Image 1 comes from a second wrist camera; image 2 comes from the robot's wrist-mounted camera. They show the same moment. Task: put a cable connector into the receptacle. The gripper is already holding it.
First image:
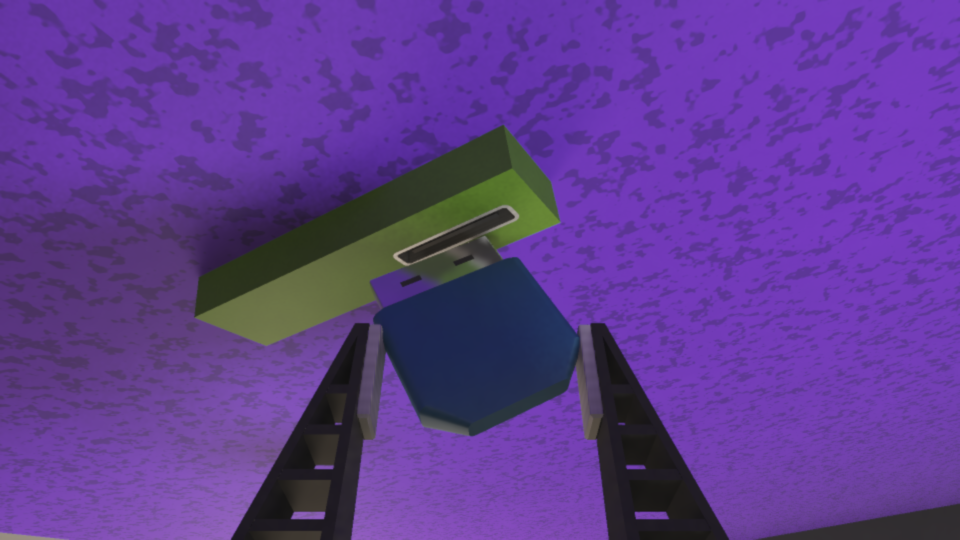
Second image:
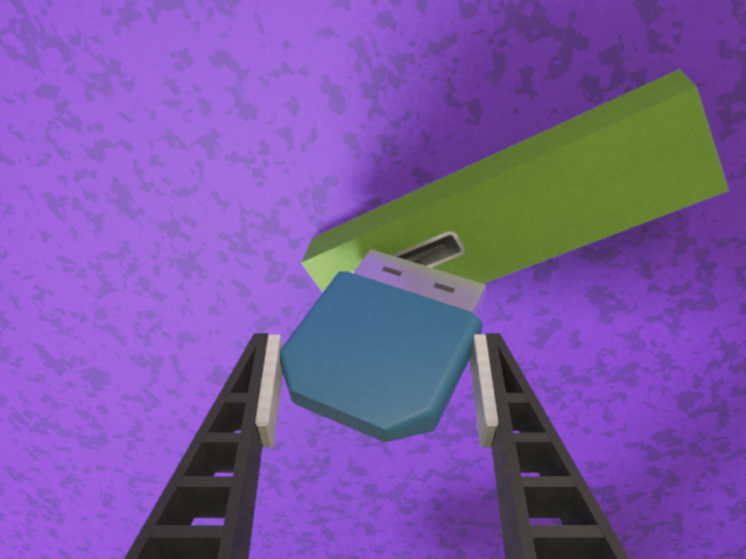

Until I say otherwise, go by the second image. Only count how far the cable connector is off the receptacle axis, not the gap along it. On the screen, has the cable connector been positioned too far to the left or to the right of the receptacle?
It has been positioned too far to the right.
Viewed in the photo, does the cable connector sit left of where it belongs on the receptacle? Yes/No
No
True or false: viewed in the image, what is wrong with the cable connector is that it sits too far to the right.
True
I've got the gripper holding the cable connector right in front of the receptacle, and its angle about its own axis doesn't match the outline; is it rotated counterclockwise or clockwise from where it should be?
It's rotated 31° clockwise from where it should be.
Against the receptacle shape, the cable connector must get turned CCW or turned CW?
CCW
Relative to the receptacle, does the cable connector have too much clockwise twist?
Yes.
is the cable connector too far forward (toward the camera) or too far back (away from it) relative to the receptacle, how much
too far forward, 2.3 mm
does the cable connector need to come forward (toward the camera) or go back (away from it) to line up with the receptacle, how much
back, 2.3 mm
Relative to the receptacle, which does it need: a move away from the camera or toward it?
away
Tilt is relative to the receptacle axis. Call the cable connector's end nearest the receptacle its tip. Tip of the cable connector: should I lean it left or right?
Left.
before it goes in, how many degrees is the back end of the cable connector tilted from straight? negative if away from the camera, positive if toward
-14°
